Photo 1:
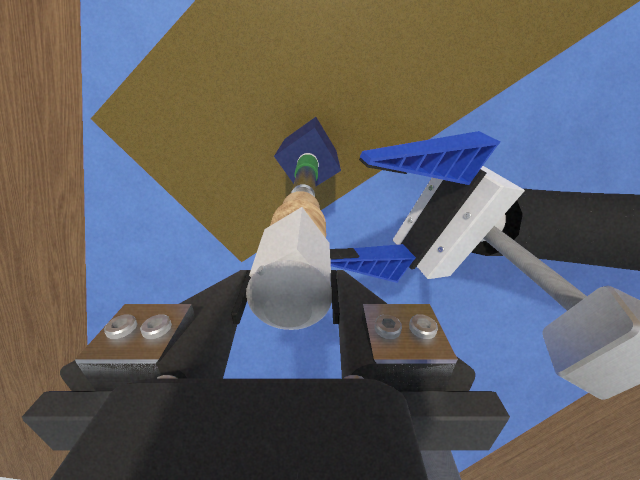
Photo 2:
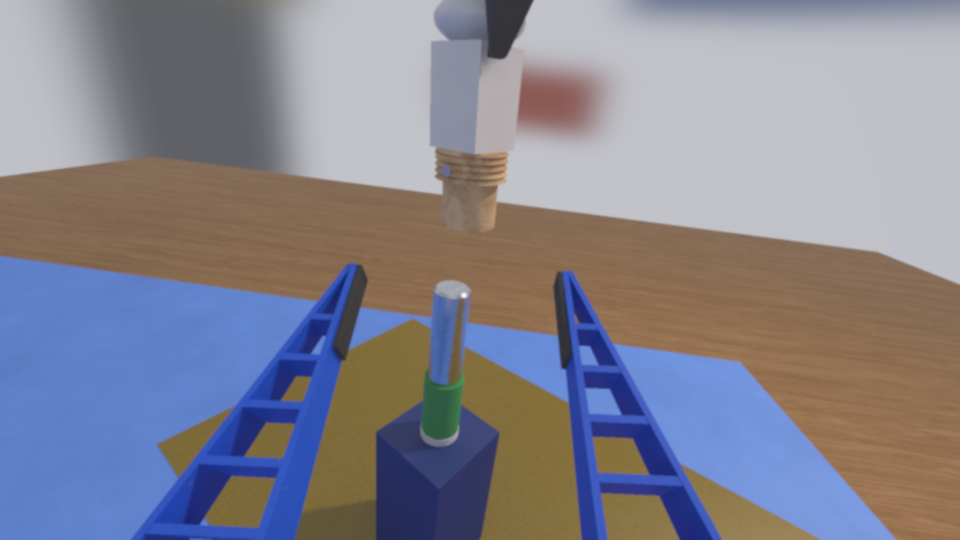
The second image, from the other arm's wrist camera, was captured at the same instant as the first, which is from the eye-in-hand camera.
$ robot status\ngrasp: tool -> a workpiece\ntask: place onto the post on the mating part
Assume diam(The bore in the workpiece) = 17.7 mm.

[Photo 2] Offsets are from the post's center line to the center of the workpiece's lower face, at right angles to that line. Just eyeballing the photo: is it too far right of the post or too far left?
It's too far right.

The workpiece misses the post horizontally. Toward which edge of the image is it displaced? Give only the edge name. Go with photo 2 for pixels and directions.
right

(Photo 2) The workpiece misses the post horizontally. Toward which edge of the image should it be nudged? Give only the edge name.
left

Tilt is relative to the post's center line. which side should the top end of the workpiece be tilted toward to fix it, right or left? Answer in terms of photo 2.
right

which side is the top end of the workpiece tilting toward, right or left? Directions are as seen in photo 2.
left

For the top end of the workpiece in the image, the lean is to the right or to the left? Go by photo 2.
left
